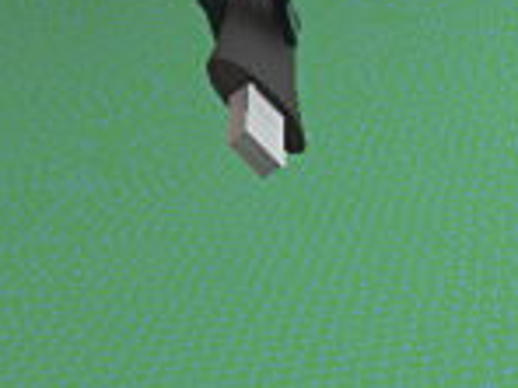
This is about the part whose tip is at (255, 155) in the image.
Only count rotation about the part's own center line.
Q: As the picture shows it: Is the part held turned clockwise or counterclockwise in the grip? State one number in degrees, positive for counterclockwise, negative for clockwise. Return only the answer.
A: 25
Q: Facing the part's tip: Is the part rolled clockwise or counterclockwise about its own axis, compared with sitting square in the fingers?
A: counterclockwise
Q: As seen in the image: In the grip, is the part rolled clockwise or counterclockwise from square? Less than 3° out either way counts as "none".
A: counterclockwise
